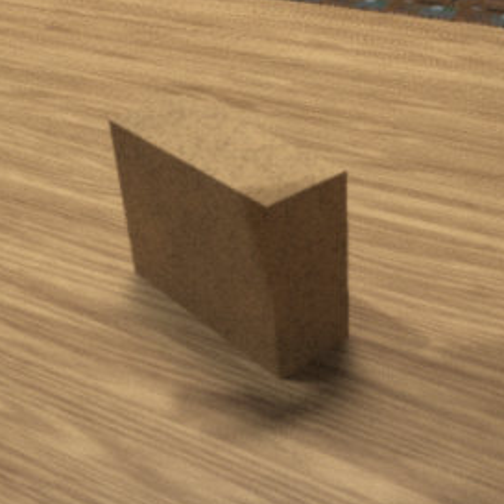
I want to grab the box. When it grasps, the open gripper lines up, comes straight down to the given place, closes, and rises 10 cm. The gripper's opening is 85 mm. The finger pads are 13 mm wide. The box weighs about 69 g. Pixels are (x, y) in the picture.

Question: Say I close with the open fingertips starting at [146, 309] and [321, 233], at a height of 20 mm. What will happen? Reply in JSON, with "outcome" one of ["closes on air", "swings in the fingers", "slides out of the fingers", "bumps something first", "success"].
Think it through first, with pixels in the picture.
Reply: Way in: clear.
The fingers overlap it by 54 mm from their tips.
Width at the pads: 36 mm
Once gripped, the pads press on it head-on.
Weight: about 69 g
Center of mass: [227, 227], 6 mm horizontally from the middle of where it's gripped
The pads can hold that.
Answer: {"outcome": "success"}
